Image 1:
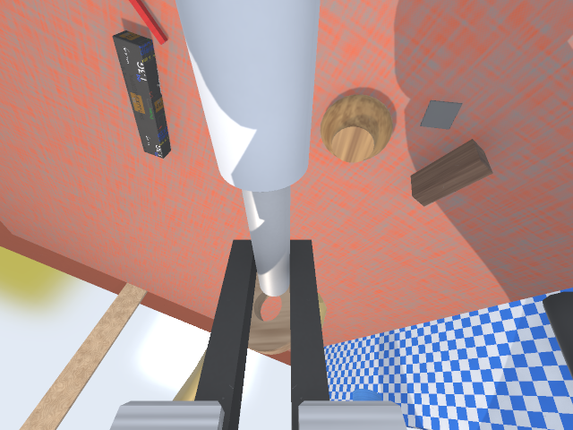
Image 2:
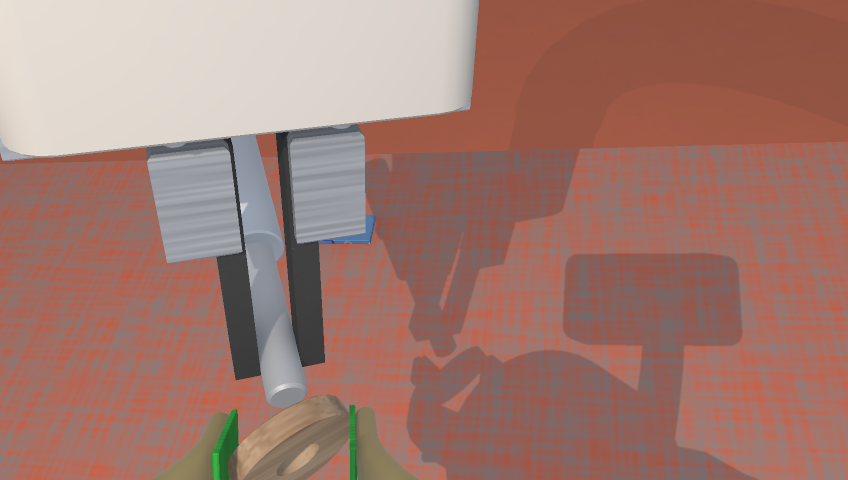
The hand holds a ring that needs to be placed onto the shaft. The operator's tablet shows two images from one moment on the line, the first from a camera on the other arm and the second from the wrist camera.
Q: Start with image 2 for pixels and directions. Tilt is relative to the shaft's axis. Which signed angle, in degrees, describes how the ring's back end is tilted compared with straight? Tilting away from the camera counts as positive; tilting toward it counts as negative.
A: +7°
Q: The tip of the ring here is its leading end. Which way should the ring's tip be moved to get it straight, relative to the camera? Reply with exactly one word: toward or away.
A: away
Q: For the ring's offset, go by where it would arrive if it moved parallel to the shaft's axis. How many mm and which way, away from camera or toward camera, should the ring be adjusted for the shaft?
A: 3.2 mm away from the camera.
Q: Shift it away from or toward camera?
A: Away
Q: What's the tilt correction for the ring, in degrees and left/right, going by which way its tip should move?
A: 19° right
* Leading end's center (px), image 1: x=267, y=305
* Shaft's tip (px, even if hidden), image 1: x=274, y=283
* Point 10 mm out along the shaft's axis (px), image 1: x=275, y=294
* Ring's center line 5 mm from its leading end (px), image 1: x=272, y=308
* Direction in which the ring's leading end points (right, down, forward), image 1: [-0.34, -0.55, -0.77]
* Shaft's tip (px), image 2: x=287, y=397
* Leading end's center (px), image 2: x=284, y=438
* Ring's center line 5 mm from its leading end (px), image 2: x=294, y=455
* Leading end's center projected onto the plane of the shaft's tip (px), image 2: x=275, y=394
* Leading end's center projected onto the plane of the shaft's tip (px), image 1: x=265, y=290
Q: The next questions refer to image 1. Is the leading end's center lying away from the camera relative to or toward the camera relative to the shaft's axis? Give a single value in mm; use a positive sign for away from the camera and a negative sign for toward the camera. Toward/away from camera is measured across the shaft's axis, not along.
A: -2.4
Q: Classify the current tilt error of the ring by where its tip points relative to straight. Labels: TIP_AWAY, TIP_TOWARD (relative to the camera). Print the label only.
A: TIP_TOWARD
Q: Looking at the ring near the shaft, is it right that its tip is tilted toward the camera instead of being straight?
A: Yes
